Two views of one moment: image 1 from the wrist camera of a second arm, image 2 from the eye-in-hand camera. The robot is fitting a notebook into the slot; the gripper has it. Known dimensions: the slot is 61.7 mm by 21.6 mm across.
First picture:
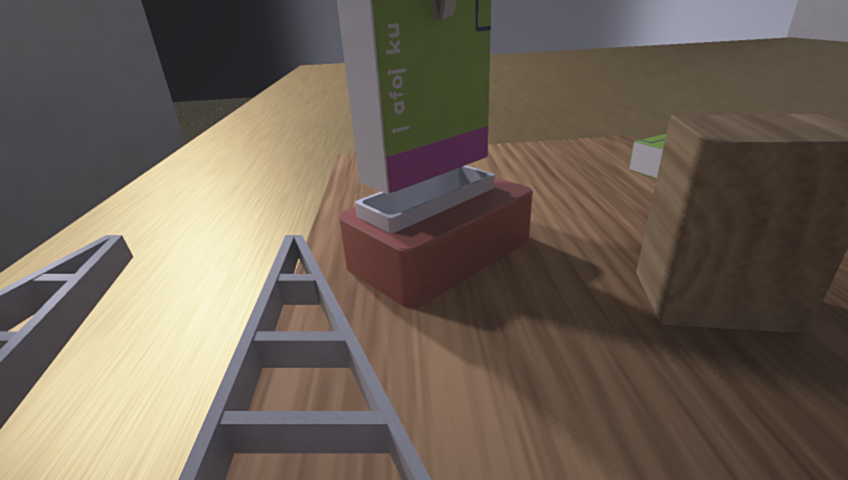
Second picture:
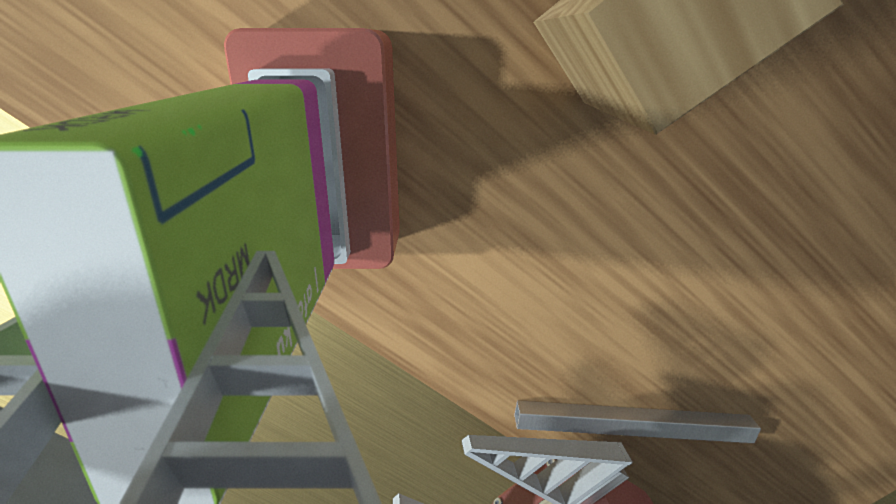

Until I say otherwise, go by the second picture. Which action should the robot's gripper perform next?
It's lined up and straight, so push it straight in.
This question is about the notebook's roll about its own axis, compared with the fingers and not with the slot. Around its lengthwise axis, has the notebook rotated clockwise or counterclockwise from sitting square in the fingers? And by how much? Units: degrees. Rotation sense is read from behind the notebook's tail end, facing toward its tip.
0 degrees
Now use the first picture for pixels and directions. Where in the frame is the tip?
(428, 168)
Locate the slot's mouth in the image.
(428, 187)
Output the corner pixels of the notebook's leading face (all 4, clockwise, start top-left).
(359, 182), (458, 148), (489, 156), (388, 194)
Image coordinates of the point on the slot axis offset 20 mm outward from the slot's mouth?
(426, 143)
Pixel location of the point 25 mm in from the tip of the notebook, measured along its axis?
(425, 110)
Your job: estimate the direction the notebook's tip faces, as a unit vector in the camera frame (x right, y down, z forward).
[0.05, 0.88, 0.48]
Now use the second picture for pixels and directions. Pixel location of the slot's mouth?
(301, 175)
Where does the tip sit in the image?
(293, 182)
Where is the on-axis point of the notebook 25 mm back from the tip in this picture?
(267, 208)
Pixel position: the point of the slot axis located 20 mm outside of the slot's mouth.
(283, 192)
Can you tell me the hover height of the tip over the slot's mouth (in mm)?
8.8
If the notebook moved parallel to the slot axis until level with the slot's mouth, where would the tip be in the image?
(301, 175)
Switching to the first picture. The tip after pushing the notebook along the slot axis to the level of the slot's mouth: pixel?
(428, 187)
